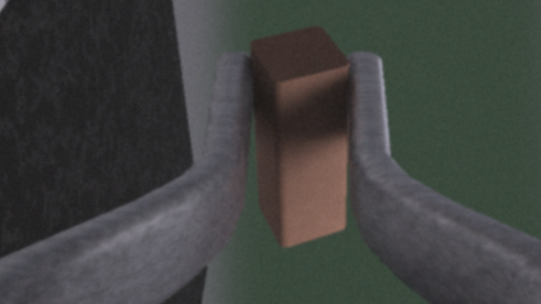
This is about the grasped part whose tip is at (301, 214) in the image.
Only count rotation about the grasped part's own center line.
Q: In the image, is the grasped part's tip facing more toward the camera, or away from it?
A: away
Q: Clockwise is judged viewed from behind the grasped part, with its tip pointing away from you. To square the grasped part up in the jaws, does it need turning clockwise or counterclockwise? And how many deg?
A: clockwise, 23 degrees
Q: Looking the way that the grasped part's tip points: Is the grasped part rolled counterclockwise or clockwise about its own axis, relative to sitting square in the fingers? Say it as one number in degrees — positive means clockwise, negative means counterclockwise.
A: -23
